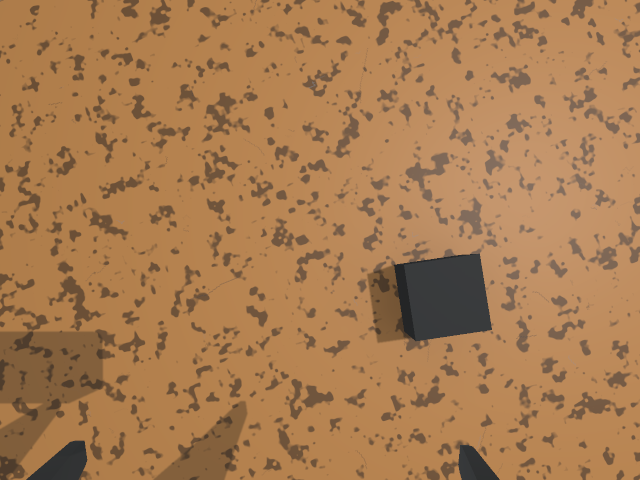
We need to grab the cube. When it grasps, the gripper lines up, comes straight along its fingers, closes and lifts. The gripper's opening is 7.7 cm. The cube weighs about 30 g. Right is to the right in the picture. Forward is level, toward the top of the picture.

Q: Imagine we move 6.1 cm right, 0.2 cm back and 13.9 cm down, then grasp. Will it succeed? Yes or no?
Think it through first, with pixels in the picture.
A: Open fingertips: [350, 351] and [517, 353]
Their height above the table: 0.9 cm
Way in: clear.
Between the pads: nothing. They close 0.6 cm to the side of it.
Answer: No

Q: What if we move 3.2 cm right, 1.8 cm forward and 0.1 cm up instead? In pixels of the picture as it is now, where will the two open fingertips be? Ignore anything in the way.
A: [241, 365] and [618, 369]

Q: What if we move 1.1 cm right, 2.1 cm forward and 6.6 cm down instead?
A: [207, 316] and [441, 318]
